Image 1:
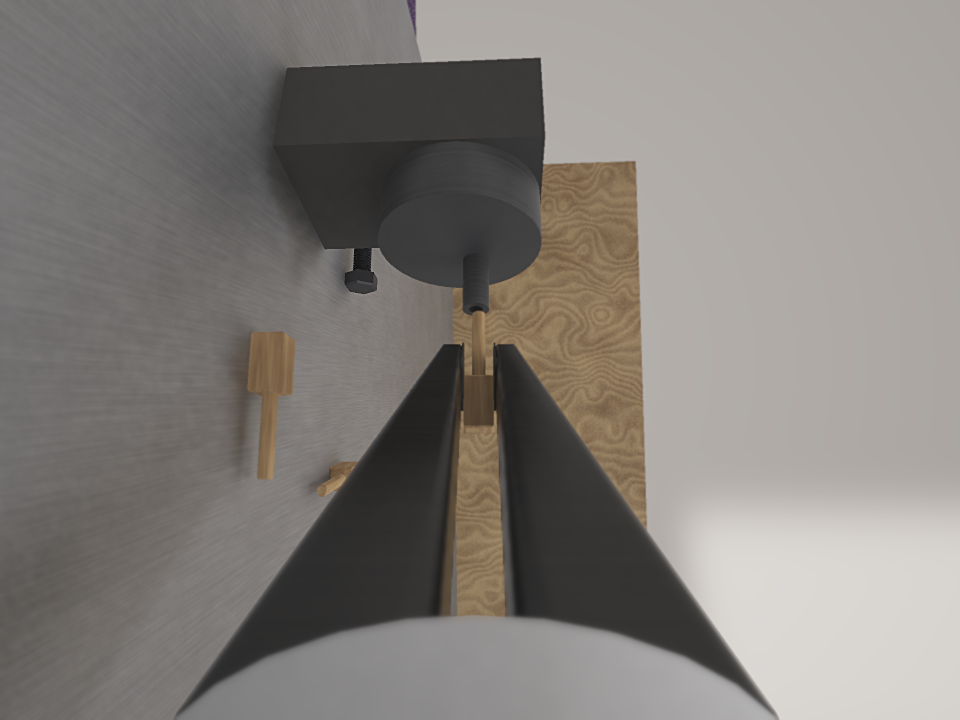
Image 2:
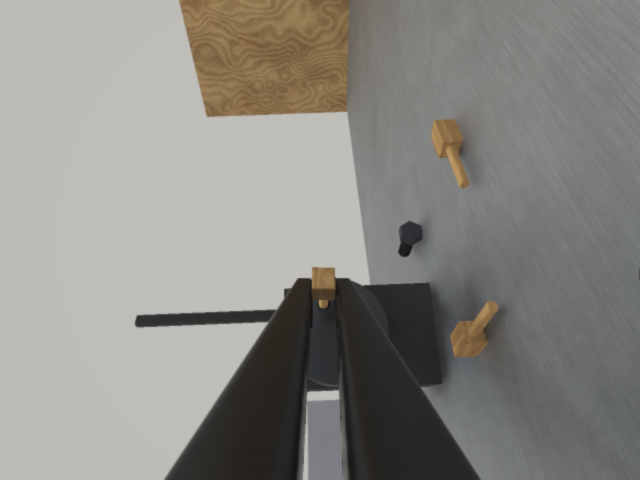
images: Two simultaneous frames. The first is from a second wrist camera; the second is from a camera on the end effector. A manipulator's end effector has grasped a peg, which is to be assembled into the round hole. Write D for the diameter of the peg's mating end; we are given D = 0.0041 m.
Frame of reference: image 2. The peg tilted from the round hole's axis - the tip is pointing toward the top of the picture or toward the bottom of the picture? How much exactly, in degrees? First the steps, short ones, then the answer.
Tip at (323, 304)
30 mm back along its center line: (323, 284)
If it were straight, that would be at (323, 287)
The difference has a component of 2.8 px toward the top of the picture
At about 2.43 px/mm, that's 2.8 / 2.43 = 1.2 mm
Its tail end leans asin(1.2 / 30) = 2° that way, so its tip points toward the bottom of the picture
Answer: Down, 2°

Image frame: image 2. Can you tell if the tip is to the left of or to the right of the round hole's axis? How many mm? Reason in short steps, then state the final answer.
Tip at (323, 304), round hole at (325, 304)
Gap along the axis ≈ 1.3 mm
Pushed straight in, it lands at (323, 304)
Its miss has a component of 2.0 px to the left
Scale that way ≈ 2.16 px/mm
Offset = 2.0 / 2.16 = 0.9 mm
Answer: Left, 0.9 mm
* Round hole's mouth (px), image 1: (475, 309)
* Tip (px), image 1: (478, 312)
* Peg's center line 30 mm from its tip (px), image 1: (478, 401)
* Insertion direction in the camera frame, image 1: [0.00, -0.92, 0.40]
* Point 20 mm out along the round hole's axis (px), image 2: (325, 294)
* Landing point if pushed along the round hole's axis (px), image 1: (478, 309)
